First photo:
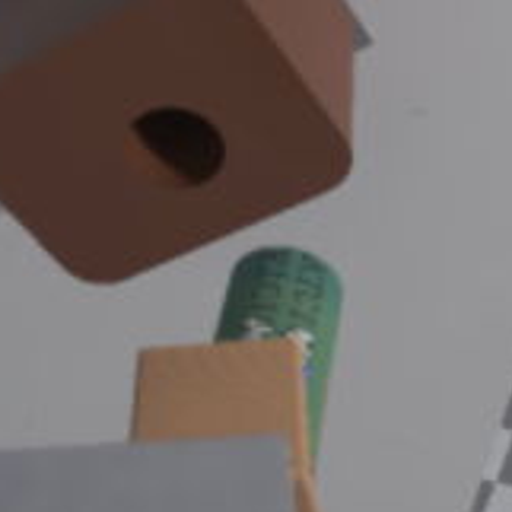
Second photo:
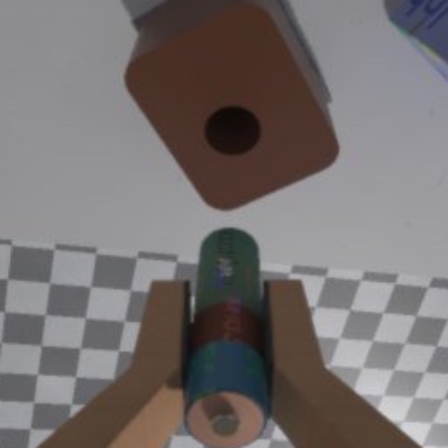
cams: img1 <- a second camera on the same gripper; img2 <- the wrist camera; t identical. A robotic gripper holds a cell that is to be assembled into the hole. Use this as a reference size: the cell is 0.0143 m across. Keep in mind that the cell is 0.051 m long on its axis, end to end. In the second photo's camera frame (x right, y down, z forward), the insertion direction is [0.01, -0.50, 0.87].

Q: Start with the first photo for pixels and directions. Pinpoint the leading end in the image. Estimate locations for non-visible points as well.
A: [286, 285]
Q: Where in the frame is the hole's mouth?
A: [174, 148]
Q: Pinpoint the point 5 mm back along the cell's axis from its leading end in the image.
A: [280, 314]
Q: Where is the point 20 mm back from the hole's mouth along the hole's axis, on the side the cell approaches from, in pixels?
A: [155, 241]
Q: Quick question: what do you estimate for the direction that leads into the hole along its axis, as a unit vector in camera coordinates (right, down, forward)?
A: [0.09, -0.59, 0.80]
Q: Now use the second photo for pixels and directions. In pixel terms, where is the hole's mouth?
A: [232, 131]
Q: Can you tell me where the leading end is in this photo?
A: [229, 252]
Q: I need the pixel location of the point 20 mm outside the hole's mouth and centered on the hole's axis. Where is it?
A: [232, 172]
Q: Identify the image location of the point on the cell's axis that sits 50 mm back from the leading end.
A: [225, 421]
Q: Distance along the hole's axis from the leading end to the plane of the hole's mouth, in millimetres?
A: 27.5 mm
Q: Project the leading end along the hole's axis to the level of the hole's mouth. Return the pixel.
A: [229, 187]
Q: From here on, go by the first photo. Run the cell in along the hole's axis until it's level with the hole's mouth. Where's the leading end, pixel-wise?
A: [296, 151]
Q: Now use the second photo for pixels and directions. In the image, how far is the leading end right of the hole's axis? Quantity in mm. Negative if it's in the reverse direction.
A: -0.8
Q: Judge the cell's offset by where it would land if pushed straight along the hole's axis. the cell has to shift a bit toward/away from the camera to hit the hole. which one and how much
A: toward, 17.7 mm
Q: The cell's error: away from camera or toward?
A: Away from the camera.
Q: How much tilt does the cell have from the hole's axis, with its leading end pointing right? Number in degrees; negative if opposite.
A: 1
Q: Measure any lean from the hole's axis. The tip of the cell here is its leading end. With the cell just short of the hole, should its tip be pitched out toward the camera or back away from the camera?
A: Out toward the camera
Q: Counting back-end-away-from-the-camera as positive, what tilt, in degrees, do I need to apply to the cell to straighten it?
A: 6 degrees
